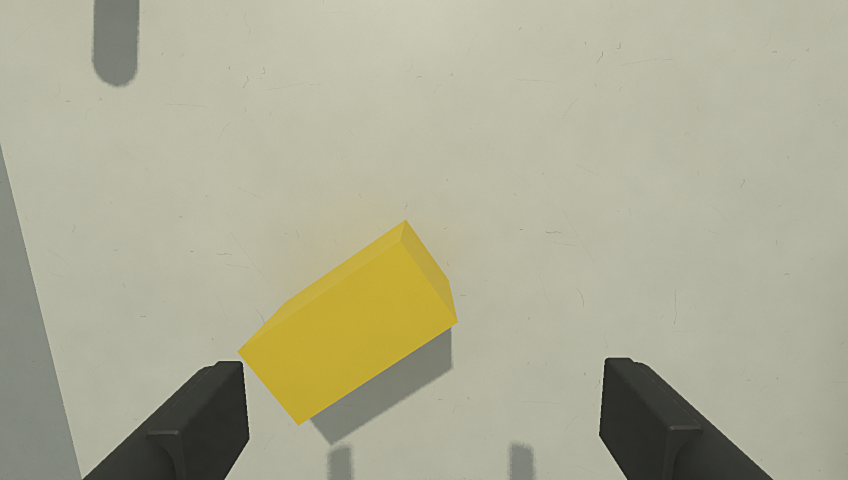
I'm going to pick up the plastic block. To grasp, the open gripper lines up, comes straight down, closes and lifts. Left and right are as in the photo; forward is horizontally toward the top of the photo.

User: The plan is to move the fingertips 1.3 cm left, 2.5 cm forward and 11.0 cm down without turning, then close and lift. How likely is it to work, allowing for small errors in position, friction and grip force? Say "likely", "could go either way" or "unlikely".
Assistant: unlikely

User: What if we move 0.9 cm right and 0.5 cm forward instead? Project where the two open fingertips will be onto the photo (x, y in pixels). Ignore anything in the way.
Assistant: (278, 385) and (634, 382)

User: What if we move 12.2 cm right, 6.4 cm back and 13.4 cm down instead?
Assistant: (541, 375) and (701, 373)
